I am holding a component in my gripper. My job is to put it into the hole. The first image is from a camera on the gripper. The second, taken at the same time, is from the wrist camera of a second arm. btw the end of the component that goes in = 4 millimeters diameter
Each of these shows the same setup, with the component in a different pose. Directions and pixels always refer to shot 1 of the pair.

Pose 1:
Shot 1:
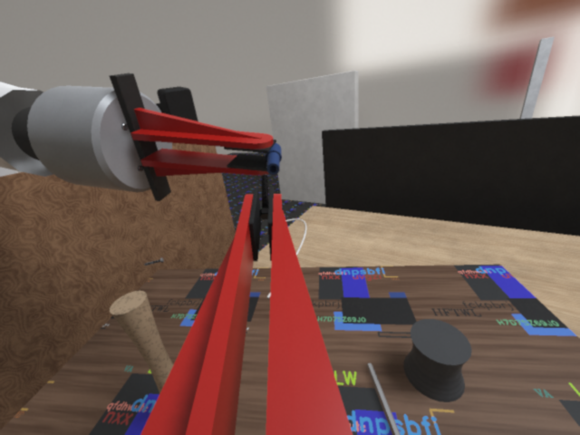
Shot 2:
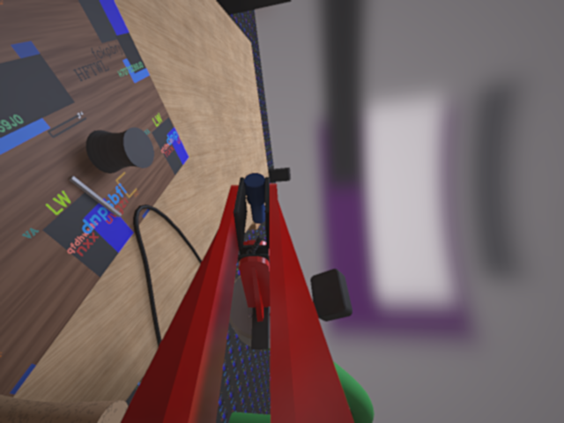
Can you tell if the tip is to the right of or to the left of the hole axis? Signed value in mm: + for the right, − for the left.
-5.2

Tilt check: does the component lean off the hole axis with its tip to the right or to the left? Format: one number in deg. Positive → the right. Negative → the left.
-4

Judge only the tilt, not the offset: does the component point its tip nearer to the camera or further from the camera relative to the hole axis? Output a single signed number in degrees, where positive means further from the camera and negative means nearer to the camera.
-20

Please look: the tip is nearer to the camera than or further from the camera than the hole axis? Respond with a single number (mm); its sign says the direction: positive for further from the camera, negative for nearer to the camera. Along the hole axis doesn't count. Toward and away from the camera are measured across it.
-0.7

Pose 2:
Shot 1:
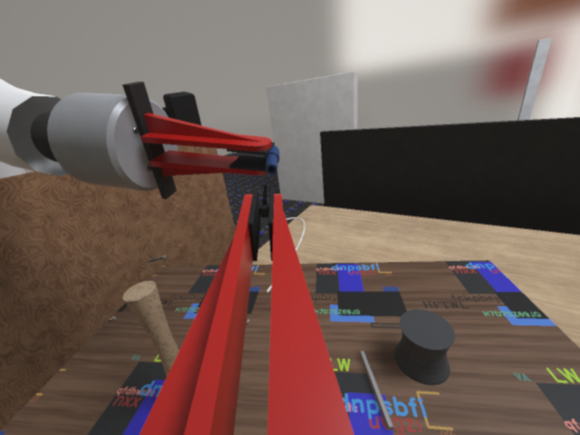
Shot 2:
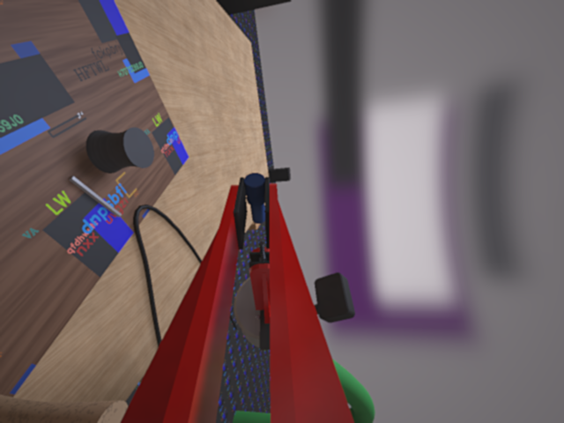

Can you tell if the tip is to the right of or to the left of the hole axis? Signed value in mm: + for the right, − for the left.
-2.4

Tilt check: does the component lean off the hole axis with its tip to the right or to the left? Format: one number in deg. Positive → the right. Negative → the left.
0

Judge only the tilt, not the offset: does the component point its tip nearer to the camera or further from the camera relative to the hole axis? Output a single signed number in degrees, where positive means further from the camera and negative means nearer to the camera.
0

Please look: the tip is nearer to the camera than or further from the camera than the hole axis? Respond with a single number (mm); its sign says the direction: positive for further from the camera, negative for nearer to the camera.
-0.2

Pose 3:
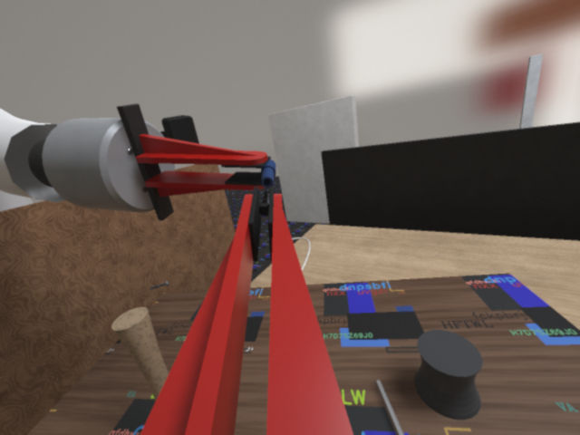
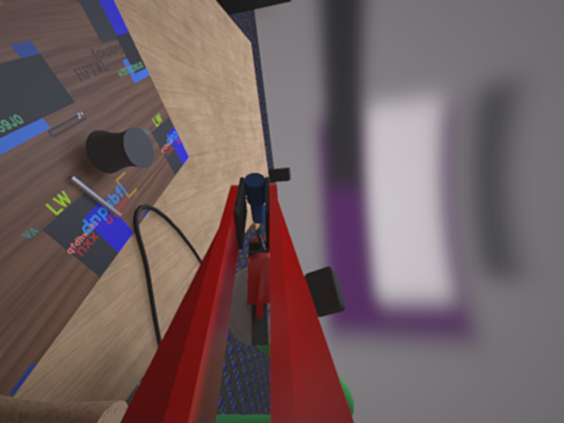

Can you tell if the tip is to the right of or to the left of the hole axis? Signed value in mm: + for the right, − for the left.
0.7

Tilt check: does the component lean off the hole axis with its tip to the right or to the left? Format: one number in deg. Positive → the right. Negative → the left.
1

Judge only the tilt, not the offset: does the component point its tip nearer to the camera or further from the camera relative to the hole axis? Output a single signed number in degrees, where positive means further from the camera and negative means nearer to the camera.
6

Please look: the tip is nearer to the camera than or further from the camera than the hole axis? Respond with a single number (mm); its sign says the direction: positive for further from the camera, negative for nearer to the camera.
1.1

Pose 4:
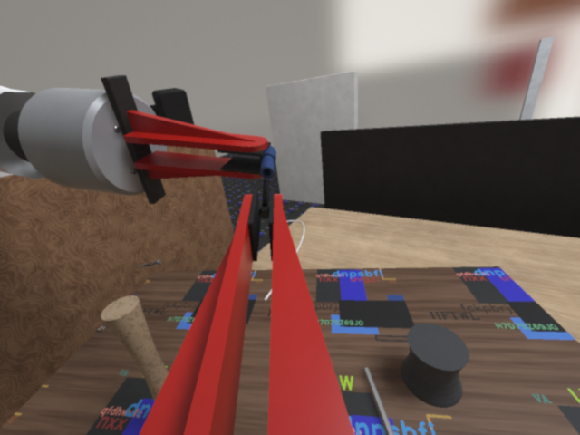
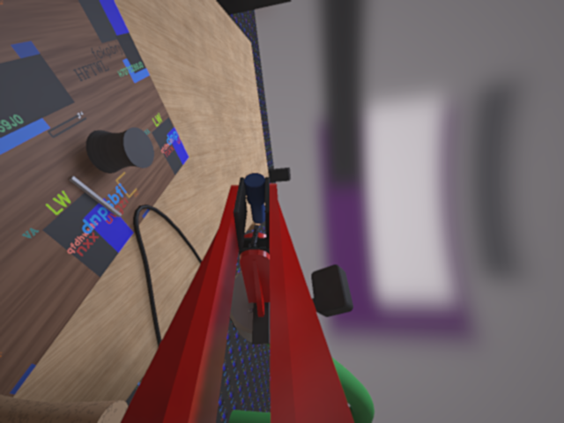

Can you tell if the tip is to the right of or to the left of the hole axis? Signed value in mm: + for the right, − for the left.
0.2

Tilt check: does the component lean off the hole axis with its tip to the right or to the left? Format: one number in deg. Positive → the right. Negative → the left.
-1

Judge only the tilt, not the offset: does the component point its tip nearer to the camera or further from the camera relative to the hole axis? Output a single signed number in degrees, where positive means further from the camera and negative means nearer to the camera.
-10

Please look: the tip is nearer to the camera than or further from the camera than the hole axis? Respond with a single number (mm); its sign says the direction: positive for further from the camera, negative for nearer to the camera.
1.9
